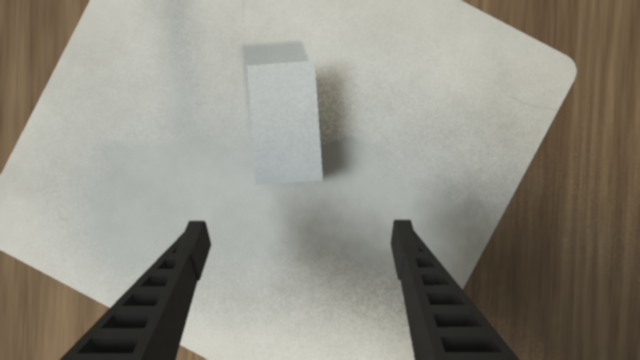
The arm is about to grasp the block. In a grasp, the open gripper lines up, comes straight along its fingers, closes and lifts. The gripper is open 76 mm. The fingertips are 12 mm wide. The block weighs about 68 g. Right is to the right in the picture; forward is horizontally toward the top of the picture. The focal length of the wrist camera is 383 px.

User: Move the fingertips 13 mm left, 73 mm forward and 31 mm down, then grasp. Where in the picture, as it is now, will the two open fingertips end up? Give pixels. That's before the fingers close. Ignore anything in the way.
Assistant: [202, 76] and [355, 74]

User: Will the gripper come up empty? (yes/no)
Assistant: yes

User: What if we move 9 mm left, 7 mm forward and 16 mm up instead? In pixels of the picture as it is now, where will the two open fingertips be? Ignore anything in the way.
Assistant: [172, 221] and [375, 220]

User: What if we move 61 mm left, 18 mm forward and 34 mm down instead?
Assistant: [108, 188] and [258, 187]

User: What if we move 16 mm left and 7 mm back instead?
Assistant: [170, 249] and [352, 248]

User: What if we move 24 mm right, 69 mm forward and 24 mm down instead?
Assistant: [274, 80] and [434, 78]

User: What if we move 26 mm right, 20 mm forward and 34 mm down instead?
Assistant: [280, 183] and [431, 182]

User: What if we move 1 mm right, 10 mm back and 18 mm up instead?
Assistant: [197, 267] and [403, 266]

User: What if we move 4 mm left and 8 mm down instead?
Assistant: [204, 230] and [378, 229]
